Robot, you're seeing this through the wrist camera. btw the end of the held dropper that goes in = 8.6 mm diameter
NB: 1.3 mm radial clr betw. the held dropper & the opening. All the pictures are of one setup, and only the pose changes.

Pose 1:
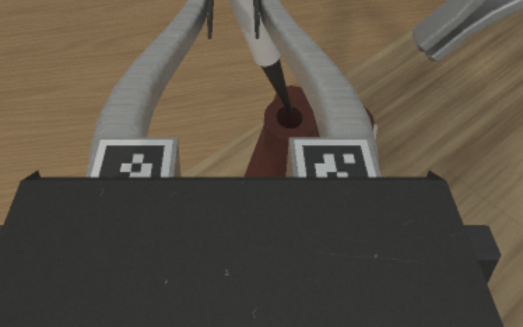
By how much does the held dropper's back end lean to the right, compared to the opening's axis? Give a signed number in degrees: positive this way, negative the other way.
-17
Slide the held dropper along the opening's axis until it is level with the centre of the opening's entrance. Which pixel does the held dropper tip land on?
(290, 113)

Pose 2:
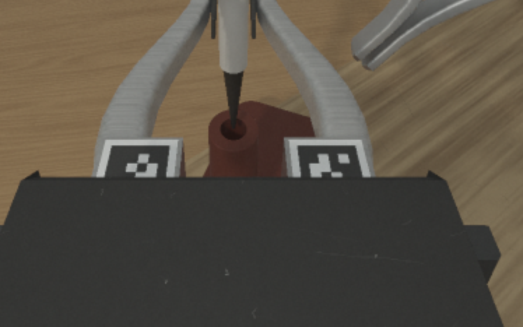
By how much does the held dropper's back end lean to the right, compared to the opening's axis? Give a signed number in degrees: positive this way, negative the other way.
0
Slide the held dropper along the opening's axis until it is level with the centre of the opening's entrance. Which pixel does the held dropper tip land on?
(233, 128)

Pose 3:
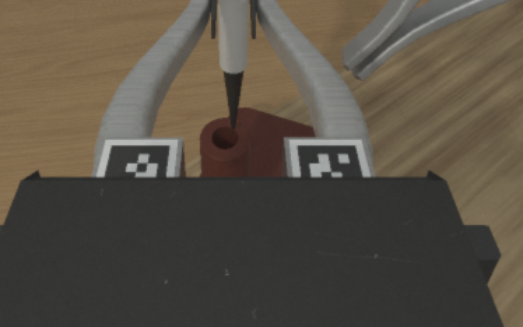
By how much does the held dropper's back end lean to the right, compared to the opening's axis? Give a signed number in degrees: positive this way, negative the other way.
0
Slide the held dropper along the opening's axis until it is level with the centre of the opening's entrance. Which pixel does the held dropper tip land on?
(233, 134)

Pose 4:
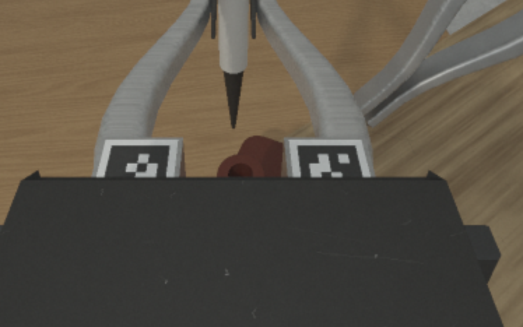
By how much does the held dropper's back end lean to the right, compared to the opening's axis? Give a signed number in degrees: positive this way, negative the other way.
0
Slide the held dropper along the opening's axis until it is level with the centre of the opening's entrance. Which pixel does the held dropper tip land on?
(233, 170)

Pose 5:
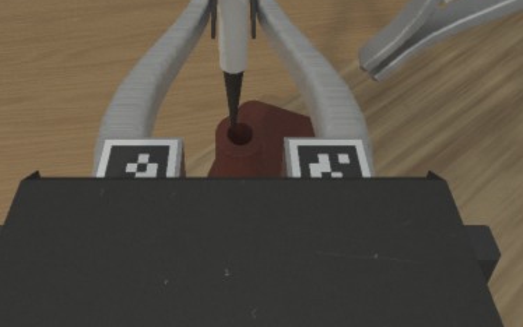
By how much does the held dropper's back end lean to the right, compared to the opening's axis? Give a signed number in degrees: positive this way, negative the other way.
-1
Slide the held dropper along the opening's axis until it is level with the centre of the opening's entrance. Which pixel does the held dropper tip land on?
(233, 136)

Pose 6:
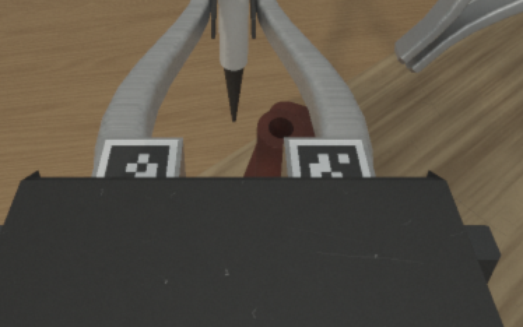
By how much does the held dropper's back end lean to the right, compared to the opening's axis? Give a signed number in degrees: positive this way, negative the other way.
0
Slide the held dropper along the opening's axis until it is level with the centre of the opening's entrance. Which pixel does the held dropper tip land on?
(233, 137)

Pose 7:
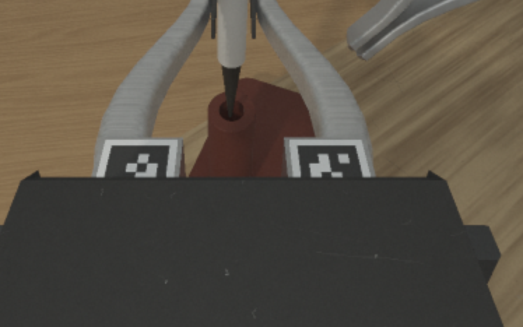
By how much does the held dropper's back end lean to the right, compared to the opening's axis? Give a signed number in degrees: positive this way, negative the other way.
0
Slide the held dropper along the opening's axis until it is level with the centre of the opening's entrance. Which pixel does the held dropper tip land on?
(230, 118)

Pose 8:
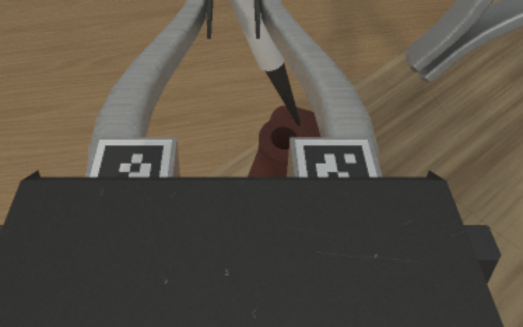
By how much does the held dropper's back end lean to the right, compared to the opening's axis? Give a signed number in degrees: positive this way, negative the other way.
-20
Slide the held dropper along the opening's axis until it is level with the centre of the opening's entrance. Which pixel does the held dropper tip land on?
(297, 137)
